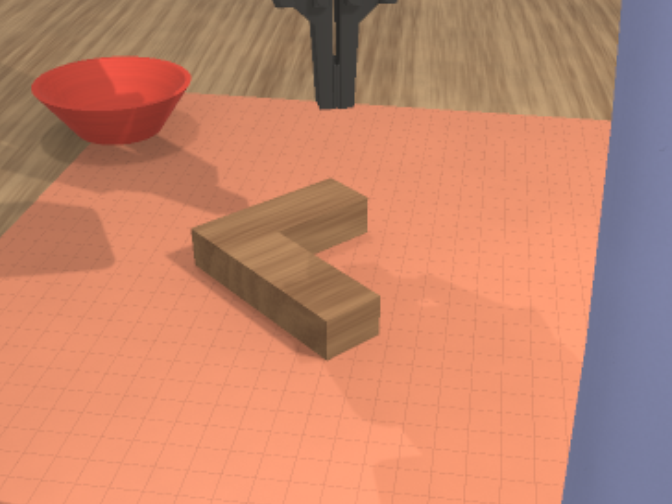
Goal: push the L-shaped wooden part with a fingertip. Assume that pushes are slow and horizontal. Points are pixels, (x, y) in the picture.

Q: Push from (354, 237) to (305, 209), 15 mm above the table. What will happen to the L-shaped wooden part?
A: It slides, and turns counterclockwise by about 20° (seen from above).
